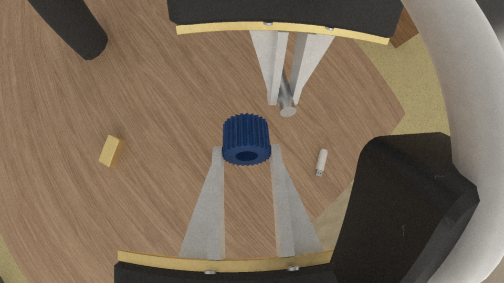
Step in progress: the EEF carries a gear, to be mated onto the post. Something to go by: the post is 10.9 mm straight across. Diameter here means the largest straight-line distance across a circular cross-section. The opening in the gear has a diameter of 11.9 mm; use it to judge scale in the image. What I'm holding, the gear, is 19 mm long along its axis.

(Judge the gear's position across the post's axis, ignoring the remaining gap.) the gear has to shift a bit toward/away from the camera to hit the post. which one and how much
away, 11.7 mm
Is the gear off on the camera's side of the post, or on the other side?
the camera's side
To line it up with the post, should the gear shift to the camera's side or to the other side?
the other side
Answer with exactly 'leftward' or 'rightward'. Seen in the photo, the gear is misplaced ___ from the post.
leftward
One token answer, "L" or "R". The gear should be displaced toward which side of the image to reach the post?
R
